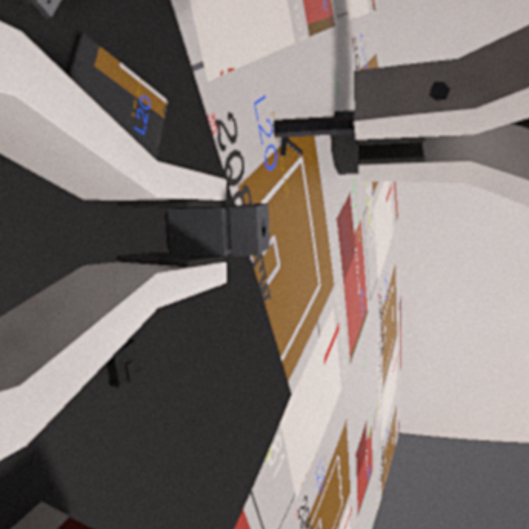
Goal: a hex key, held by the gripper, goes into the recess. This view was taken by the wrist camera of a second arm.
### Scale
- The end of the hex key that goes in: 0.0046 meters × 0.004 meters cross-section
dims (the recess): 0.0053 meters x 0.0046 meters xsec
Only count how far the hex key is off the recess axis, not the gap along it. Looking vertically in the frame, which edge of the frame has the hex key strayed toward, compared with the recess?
The top edge
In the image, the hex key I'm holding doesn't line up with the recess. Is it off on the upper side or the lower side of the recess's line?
upper
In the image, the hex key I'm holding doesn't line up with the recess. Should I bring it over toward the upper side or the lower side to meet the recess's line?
lower
